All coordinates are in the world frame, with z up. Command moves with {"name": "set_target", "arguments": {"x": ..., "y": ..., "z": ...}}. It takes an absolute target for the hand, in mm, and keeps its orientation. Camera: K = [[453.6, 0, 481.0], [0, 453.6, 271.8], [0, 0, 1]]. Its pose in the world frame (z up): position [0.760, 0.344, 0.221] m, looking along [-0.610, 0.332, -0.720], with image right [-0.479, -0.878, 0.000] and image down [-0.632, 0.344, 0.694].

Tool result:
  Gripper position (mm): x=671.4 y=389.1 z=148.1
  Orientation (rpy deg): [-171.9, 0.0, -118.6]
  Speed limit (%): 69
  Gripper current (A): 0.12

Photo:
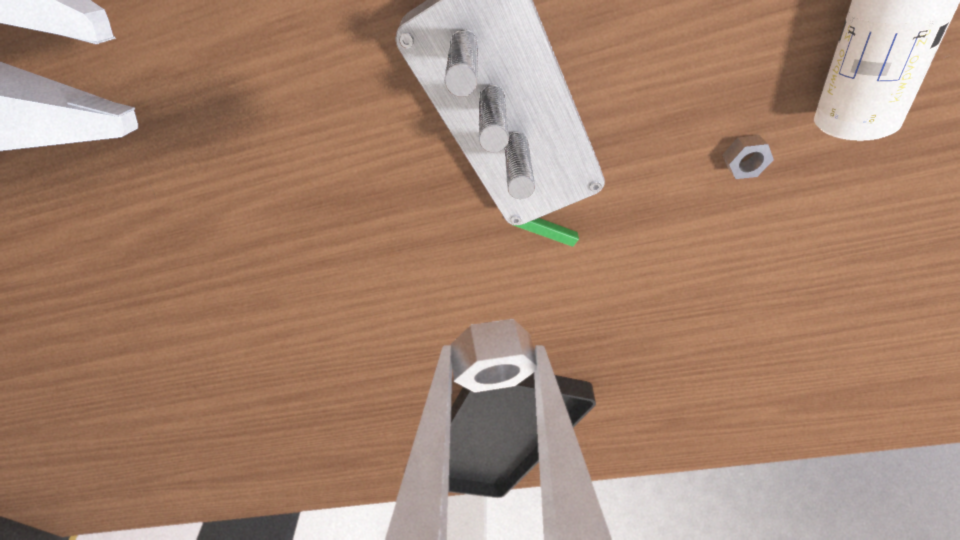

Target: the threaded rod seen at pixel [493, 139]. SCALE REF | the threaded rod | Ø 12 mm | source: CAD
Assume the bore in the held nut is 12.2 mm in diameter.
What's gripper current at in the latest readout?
0.12 A
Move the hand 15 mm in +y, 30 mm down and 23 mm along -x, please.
{"name": "set_target", "arguments": {"x": 648.4, "y": 404.1, "z": 118.1}}
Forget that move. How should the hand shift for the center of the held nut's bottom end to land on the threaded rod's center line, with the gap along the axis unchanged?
{"name": "set_target", "arguments": {"x": 680.4, "y": 381.3, "z": 148.1}}
